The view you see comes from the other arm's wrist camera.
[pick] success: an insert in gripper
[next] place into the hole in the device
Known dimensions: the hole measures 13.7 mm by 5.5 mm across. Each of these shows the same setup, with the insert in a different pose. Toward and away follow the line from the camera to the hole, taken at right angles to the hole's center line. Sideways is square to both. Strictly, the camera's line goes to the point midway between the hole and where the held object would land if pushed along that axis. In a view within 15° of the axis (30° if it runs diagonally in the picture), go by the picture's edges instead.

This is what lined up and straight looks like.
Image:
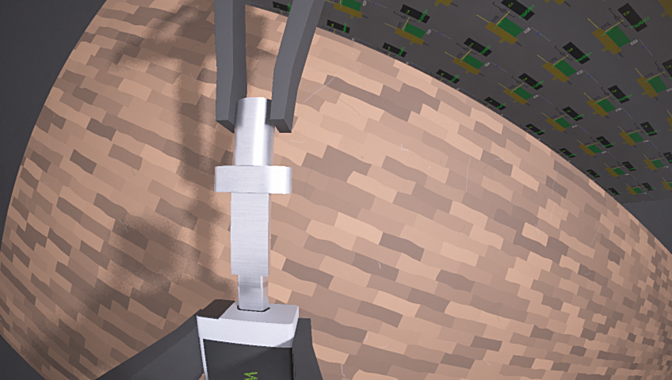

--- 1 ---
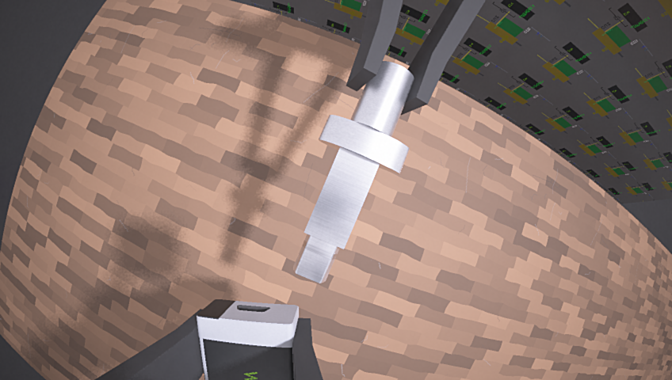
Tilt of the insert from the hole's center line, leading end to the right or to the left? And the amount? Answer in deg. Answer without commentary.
Left, 21.4 degrees
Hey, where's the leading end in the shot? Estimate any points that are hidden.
x=308, y=276

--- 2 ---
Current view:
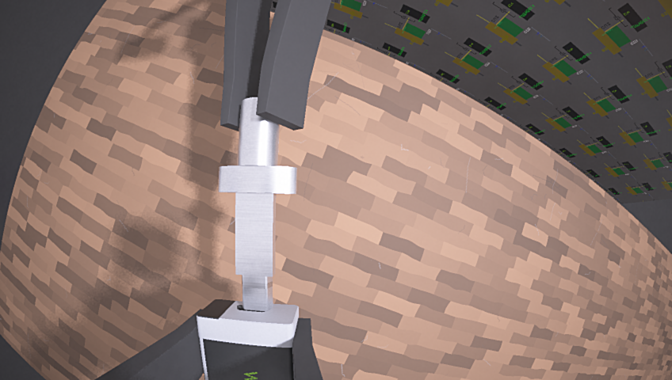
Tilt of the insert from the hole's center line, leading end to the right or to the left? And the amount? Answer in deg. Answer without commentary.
0.0 degrees
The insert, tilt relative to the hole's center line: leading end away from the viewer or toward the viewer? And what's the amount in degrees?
0.0 degrees
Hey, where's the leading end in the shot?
x=256, y=308

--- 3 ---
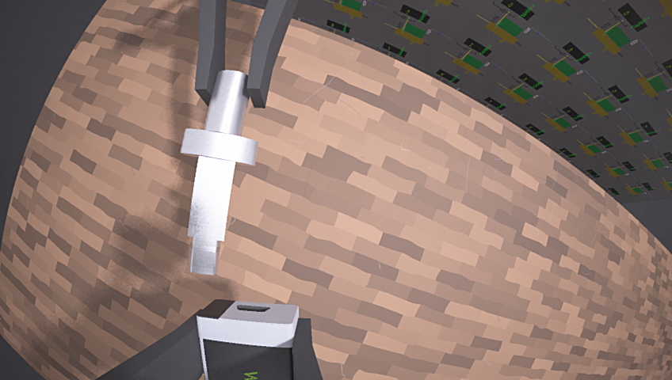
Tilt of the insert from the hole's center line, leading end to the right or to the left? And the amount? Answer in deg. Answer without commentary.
Left, 6.9 degrees
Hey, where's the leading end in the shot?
x=202, y=272

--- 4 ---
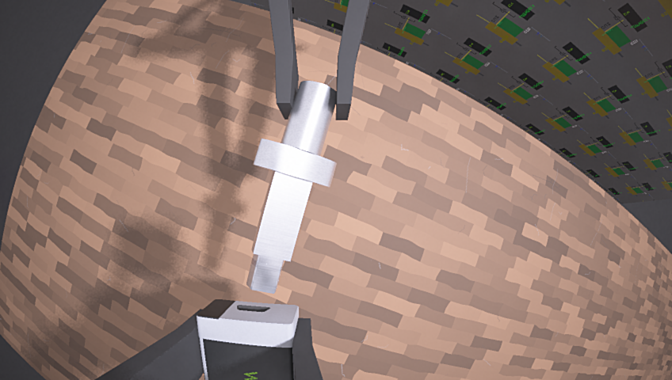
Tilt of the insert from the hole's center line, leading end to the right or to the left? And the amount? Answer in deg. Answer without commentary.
Left, 14.1 degrees
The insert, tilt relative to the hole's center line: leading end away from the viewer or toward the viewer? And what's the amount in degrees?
Away, 4.4 degrees
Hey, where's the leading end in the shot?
x=261, y=289

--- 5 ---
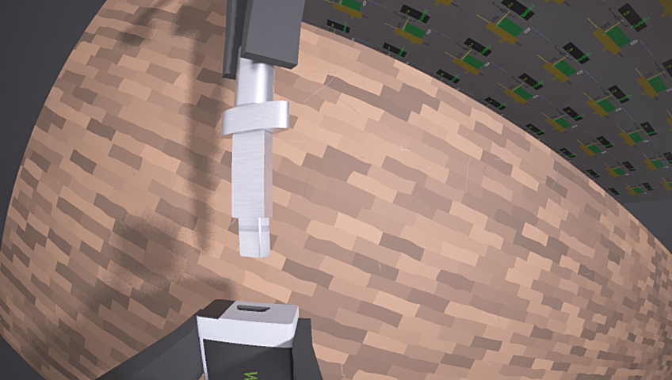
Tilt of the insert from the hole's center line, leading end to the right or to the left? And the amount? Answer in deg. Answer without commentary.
Right, 2.0 degrees
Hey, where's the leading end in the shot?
x=253, y=255

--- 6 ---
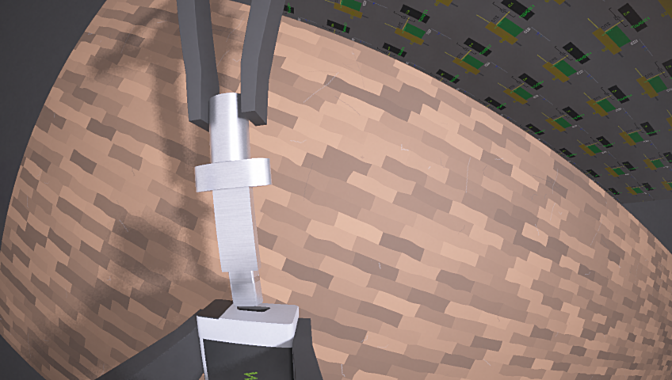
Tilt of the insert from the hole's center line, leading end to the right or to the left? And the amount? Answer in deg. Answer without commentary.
Right, 6.8 degrees
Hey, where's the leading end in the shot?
x=247, y=304

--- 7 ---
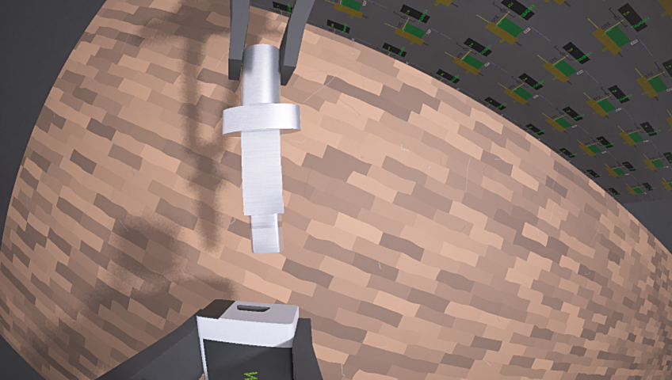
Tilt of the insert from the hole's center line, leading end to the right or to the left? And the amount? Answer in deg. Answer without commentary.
Right, 4.6 degrees
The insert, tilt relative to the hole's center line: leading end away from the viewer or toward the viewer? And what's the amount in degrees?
Toward, 2.7 degrees
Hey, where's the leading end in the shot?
x=267, y=252
